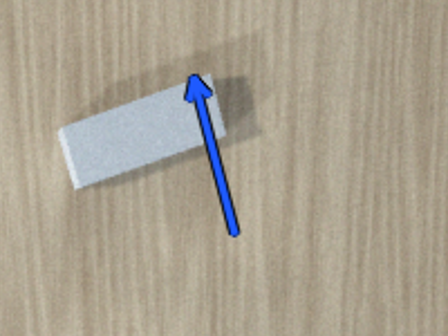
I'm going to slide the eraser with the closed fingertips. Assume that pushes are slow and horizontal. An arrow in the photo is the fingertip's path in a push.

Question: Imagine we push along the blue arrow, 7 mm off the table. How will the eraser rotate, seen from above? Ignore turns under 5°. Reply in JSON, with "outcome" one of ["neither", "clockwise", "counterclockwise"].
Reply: {"outcome": "counterclockwise"}
